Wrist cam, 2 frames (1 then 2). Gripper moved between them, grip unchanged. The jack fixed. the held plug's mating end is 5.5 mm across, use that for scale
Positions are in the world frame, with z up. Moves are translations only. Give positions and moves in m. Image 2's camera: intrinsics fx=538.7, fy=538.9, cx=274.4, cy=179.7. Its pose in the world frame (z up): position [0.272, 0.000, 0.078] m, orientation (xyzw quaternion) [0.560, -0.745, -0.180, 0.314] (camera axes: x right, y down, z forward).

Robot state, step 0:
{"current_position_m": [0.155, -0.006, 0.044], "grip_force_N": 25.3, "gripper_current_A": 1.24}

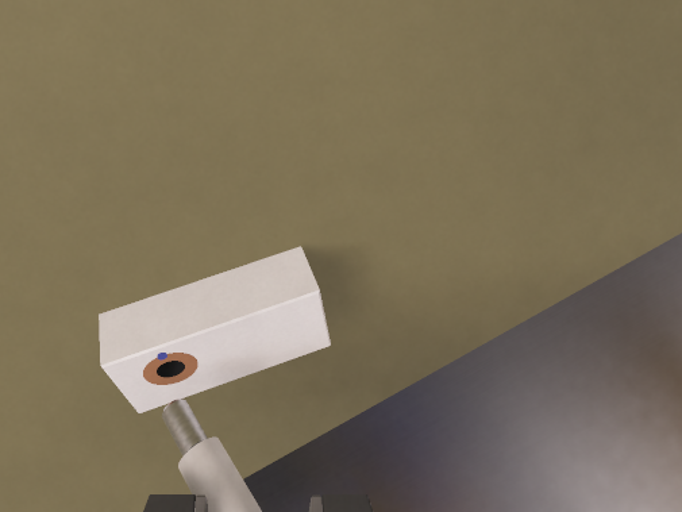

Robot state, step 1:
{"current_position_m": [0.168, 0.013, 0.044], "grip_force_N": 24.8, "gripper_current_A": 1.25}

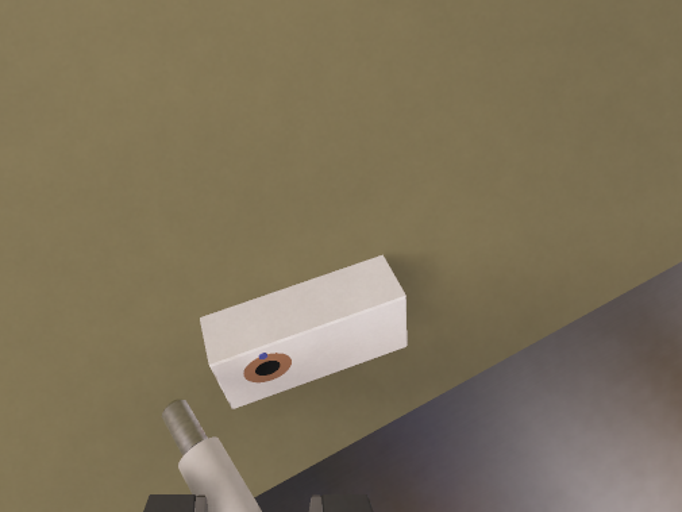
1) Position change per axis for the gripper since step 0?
[0.013, 0.019, 0.000]

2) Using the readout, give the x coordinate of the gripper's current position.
0.168
